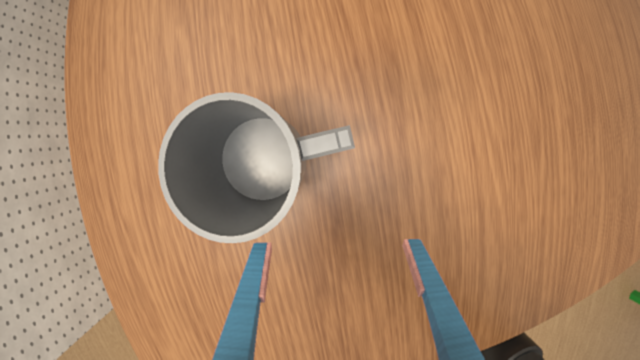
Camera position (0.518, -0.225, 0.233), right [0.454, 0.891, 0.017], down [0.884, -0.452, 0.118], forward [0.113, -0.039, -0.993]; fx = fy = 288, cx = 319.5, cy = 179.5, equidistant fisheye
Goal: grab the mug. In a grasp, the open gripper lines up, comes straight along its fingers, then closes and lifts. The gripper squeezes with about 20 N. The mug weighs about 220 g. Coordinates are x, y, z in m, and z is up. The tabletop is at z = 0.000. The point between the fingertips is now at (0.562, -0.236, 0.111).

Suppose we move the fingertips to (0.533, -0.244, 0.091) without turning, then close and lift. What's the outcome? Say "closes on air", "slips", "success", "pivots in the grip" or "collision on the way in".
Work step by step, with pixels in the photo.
Open fingertips: (237, 191) and (355, 190)
Their height above the table: 0.091 m
Way in: clear.
The fingers overlap it by 0.012 m from their tips.
Width at the pads: 0.006 m
Once gripped, the pads press on it head-on.
Weight: about 220 g
Center of mass: (259, 159)
The pads can hold that.
Answer: success
